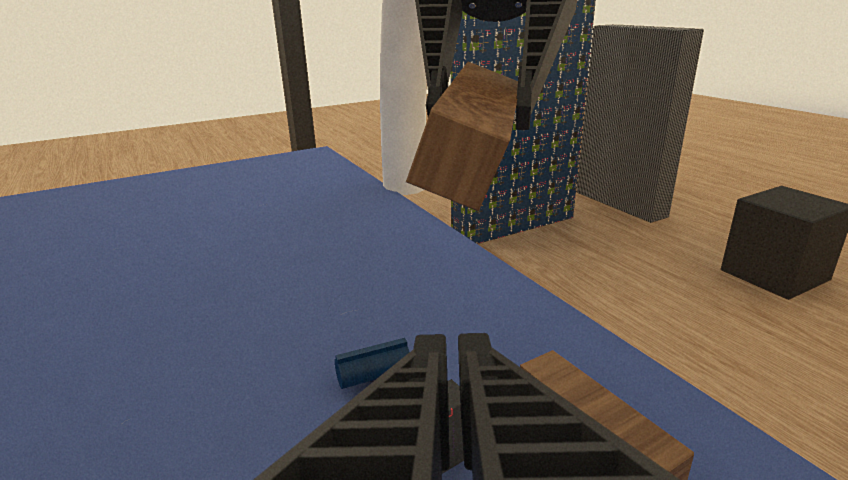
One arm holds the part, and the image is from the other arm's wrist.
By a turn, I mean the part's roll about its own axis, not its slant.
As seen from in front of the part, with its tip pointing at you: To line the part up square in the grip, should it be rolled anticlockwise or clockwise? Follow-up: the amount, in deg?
21 deg anticlockwise
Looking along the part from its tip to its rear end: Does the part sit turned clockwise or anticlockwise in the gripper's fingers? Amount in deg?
21 deg clockwise
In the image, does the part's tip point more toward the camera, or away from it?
toward
